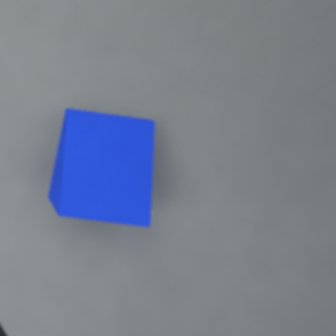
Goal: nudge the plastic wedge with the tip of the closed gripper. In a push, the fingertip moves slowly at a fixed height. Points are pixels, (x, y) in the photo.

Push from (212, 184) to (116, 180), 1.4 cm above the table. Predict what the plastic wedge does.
It slides along with almost no turn.
